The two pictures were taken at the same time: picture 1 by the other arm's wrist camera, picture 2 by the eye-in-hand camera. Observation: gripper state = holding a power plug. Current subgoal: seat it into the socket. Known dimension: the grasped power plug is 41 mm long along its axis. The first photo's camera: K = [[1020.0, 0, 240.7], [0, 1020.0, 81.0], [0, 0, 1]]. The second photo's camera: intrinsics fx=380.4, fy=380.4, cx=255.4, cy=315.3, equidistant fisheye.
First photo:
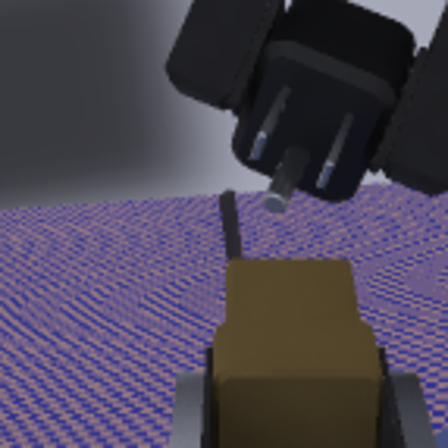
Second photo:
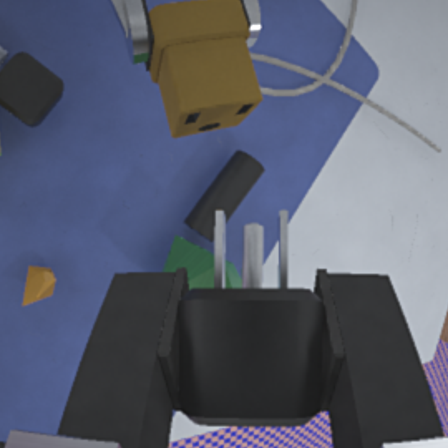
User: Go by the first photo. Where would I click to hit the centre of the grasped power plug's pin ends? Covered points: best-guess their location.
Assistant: (282,182)
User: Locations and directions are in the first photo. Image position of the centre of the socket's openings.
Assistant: (287,315)
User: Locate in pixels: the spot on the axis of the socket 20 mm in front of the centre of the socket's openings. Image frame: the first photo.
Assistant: (282,246)
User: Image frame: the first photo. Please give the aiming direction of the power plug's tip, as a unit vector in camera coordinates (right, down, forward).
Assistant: [-0.31, 0.52, -0.79]
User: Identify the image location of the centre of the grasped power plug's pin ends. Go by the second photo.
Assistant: (252,218)
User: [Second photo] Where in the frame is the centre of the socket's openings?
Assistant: (214,120)
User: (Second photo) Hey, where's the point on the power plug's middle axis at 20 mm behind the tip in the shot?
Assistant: (251,310)
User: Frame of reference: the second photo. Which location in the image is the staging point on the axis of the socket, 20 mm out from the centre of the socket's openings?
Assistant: (234,197)
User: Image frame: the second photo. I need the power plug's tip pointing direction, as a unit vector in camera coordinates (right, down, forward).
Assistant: [0.01, -1.00, -0.01]
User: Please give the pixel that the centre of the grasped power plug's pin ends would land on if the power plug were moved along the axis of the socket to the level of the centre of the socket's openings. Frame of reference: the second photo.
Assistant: (222,107)
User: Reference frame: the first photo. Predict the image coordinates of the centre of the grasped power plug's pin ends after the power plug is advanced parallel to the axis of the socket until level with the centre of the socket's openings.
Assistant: (289,264)
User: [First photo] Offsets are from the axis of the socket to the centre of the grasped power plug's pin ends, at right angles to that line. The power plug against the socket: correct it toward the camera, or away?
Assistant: away
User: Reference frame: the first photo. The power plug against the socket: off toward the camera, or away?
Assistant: toward the camera
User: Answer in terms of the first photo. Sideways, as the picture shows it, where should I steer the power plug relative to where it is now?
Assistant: Further left
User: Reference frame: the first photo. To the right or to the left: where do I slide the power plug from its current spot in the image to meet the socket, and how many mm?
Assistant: To the left, 0.8 mm
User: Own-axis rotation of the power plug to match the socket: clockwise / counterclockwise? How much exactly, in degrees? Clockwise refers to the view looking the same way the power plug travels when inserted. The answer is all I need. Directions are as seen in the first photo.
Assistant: 17.0° clockwise
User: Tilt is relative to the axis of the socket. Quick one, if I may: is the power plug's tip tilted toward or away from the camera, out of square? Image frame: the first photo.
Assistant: Away
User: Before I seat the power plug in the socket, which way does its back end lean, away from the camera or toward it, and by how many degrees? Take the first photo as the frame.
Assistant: Toward the camera, by 8.6 degrees.
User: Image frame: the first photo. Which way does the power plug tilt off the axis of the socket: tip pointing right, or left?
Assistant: Left
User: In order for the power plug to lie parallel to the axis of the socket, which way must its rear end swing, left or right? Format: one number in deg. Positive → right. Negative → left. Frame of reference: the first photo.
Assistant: -19.0
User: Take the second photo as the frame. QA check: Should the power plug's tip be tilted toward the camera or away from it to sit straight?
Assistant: The tip should be tilted 15.0° toward the camera.
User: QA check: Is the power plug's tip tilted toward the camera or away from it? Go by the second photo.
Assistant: The tip is tilted 15.0° away from the camera.
